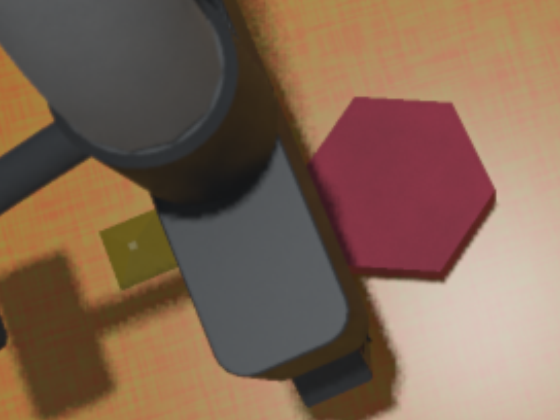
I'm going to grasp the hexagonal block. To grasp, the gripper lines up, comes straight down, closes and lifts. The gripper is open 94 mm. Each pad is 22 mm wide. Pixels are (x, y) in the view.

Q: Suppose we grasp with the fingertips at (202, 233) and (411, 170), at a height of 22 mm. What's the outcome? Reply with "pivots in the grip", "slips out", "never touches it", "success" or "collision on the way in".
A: collision on the way in
